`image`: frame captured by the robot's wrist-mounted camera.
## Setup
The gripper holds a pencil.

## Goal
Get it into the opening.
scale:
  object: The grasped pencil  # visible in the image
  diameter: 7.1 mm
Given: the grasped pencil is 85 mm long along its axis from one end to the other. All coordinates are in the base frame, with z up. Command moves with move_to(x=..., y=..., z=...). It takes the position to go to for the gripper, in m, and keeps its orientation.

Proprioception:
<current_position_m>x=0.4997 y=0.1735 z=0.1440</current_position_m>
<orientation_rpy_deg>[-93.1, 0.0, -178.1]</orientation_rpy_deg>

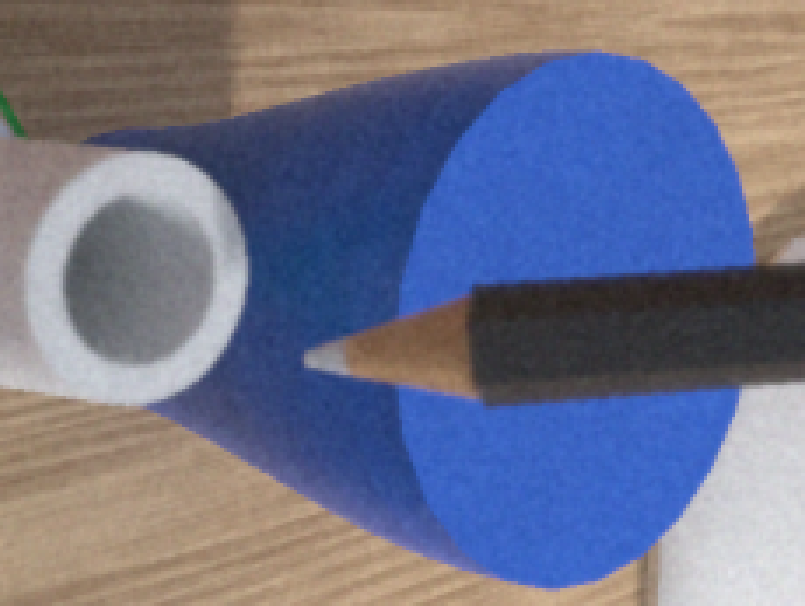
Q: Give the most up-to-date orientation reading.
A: [-93.1, 0.0, -178.1]

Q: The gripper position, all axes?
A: x=0.4997 y=0.1735 z=0.1440
